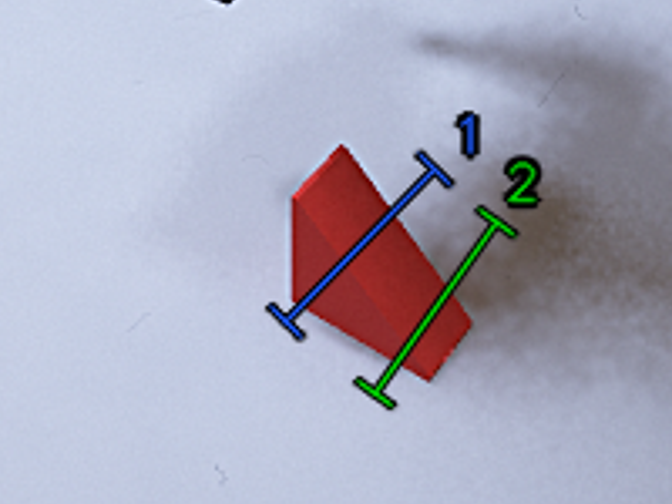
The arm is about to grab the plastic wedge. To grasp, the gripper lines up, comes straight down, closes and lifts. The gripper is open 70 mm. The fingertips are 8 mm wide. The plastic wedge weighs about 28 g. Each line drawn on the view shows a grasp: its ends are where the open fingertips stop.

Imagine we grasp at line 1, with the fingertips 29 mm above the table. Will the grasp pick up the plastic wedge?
Yes.
